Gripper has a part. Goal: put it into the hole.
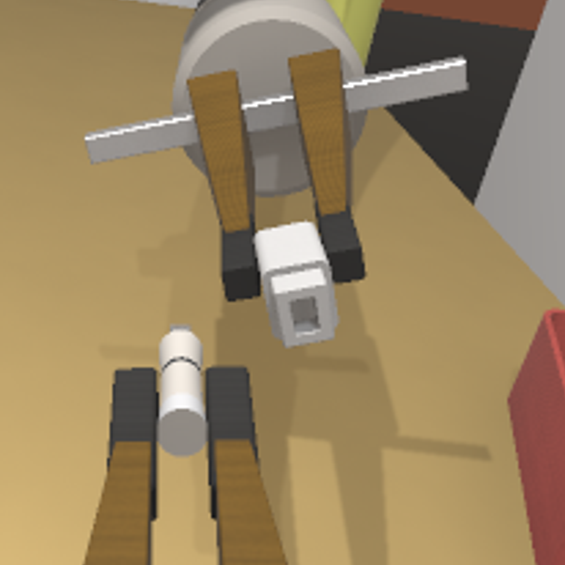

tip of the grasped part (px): (180, 338)
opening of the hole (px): (304, 316)
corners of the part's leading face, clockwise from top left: (170, 323), (190, 323), (190, 352), (170, 353)
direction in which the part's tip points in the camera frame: [0.01, -0.46, 0.89]
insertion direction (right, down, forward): [0.01, -0.46, 0.89]
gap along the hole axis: 1 mm
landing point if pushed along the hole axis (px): (180, 335)
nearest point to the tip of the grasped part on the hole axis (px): (305, 319)
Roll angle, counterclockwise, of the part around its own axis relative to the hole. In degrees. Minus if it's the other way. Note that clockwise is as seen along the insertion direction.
-11
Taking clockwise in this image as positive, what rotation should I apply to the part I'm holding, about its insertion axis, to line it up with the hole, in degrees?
-11°
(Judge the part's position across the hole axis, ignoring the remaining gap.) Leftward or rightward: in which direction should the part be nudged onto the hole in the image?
Rightward
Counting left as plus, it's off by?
22 mm
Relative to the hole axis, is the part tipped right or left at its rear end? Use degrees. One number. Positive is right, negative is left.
0
